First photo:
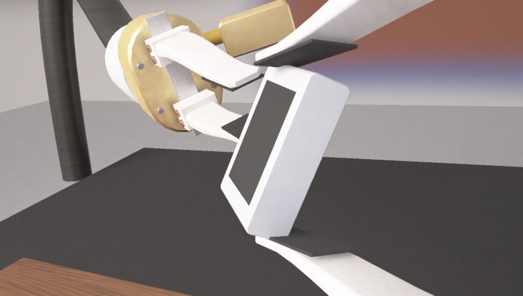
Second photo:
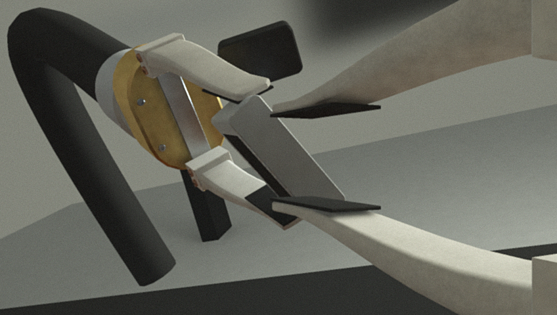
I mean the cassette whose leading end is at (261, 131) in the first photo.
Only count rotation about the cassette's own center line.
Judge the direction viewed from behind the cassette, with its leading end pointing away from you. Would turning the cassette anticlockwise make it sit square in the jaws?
yes

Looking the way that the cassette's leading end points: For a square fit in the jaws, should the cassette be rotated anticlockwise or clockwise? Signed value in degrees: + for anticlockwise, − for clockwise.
18

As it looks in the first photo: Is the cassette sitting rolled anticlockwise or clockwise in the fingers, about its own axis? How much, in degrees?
clockwise, 18°

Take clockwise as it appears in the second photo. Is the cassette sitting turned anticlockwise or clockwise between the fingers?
anticlockwise

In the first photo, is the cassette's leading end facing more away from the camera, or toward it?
away
